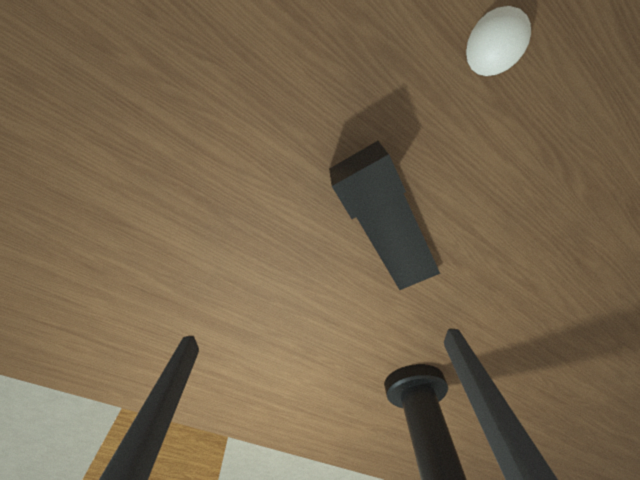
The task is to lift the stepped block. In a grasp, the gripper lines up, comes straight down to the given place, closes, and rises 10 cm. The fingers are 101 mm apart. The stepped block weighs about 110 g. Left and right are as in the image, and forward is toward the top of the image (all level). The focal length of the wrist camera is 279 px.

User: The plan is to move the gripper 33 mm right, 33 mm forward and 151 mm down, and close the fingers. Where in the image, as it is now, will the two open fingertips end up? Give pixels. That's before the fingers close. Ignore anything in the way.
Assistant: (295, 153) and (422, 150)

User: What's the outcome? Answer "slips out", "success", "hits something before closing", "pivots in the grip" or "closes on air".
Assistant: slips out

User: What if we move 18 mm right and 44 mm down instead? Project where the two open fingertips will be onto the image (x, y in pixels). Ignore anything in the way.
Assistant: (259, 272) and (447, 267)

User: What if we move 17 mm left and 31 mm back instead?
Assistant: (175, 385) and (392, 379)
